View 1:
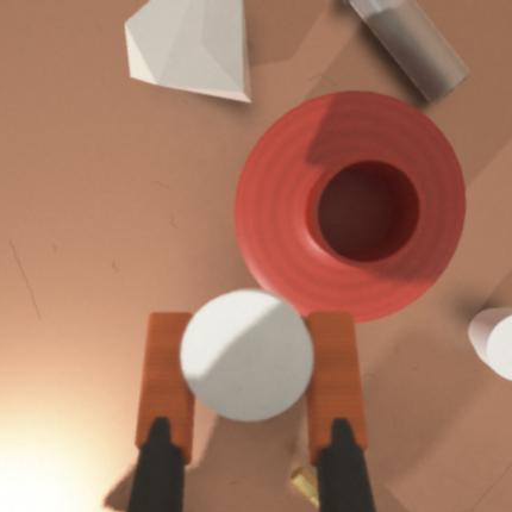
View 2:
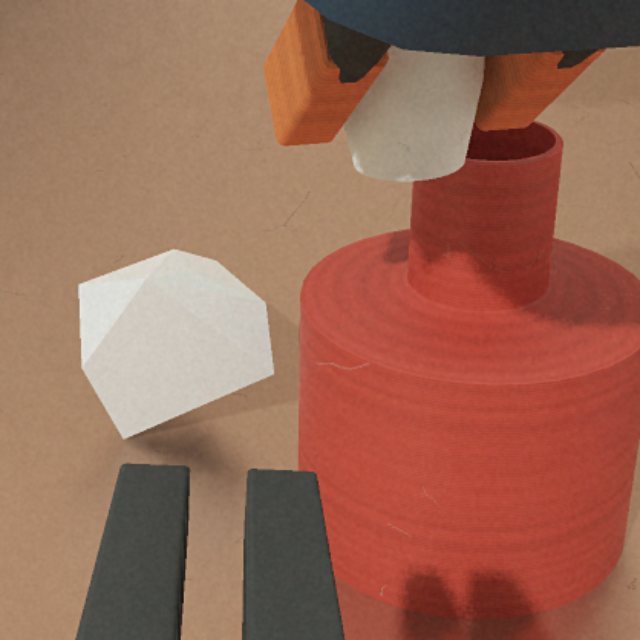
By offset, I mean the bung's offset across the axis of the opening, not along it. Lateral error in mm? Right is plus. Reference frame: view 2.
-12 mm
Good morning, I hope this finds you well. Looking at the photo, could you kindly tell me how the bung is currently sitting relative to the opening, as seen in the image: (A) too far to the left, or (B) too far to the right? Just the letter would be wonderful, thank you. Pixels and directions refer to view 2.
A
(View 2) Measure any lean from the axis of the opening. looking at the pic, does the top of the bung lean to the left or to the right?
left
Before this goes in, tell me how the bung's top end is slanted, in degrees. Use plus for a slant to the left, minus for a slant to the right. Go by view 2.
+4°
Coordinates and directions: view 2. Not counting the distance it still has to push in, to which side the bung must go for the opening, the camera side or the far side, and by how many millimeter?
To the far side, 33 mm.
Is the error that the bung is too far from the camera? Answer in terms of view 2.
No
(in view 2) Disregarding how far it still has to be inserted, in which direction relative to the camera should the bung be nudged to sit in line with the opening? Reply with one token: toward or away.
away
